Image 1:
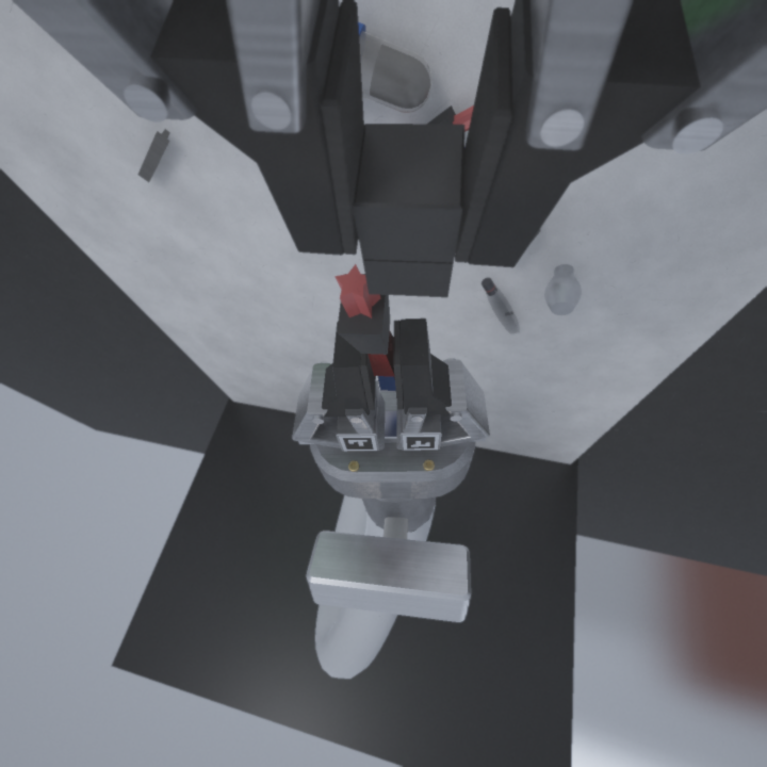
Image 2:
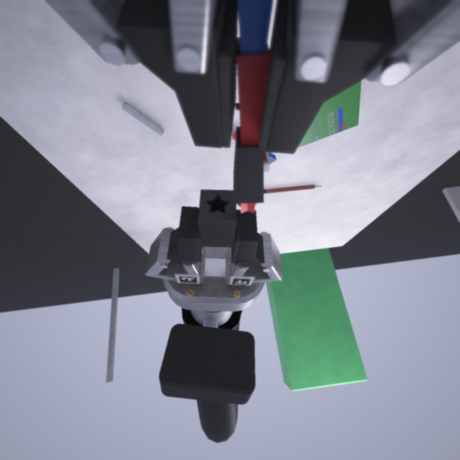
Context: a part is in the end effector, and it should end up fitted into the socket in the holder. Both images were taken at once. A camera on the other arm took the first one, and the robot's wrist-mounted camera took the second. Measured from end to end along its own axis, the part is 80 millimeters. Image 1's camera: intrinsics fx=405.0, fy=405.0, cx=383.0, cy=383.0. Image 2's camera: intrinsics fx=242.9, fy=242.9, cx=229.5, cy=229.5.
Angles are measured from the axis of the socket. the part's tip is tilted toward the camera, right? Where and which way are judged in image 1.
yes
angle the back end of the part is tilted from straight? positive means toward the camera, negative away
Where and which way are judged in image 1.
-4°
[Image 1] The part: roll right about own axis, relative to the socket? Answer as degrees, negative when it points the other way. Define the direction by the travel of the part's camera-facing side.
0
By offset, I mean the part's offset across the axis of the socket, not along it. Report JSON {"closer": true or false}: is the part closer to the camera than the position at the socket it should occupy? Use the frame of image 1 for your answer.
{"closer": true}
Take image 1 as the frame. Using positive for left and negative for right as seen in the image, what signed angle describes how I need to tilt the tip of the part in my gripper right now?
-5°
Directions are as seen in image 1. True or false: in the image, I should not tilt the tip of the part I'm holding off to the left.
True
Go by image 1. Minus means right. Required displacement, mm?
-14 mm
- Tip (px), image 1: (353, 281)
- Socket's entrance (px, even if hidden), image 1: (410, 262)
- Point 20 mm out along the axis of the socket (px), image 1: (410, 305)
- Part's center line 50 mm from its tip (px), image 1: (381, 349)
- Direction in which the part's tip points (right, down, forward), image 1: [-0.13, -0.25, -0.96]
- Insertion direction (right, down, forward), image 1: [-0.06, -0.33, -0.94]
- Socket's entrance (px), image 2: (217, 204)
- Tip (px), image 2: (247, 206)
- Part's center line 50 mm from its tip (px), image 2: (250, 94)
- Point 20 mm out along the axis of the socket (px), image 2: (217, 174)
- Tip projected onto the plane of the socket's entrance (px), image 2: (246, 210)
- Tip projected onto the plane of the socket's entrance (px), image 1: (351, 273)
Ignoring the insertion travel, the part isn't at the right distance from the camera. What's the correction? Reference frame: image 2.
Move it farther from the camera.
